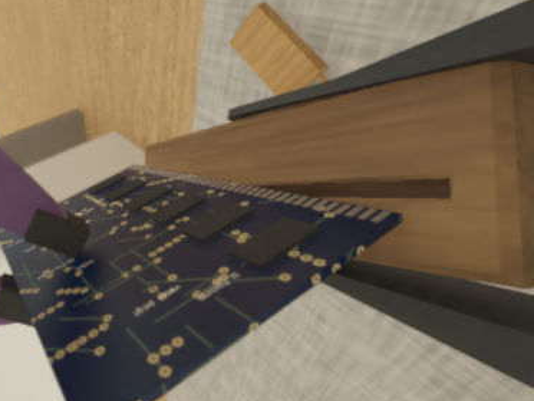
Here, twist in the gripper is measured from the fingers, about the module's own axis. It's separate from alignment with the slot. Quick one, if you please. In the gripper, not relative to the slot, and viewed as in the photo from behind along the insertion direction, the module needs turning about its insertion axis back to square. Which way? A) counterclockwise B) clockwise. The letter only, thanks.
B
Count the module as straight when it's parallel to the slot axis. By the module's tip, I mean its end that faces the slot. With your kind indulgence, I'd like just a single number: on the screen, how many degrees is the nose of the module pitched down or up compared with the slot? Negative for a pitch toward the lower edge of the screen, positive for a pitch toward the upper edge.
+27.3°
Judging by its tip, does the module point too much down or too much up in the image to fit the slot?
up
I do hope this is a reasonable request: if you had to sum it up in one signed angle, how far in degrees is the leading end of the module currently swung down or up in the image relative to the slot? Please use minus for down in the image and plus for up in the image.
+27.3°
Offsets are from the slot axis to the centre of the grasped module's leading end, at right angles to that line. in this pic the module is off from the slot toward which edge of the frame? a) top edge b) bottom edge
a
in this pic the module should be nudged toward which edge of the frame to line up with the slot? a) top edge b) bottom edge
b
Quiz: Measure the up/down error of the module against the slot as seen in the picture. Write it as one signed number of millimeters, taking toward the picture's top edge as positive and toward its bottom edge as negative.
+2.7 mm
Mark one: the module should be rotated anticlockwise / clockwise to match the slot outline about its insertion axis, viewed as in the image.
anticlockwise
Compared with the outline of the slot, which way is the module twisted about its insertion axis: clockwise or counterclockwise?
It's twisted clockwise.
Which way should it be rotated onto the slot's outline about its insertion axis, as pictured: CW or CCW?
CCW
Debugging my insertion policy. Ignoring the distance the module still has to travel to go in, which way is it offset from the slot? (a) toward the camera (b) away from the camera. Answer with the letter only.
b
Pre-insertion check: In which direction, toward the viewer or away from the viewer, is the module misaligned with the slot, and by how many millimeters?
Away from the viewer, 4.1 mm
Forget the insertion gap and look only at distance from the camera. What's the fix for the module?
Move it toward the camera.
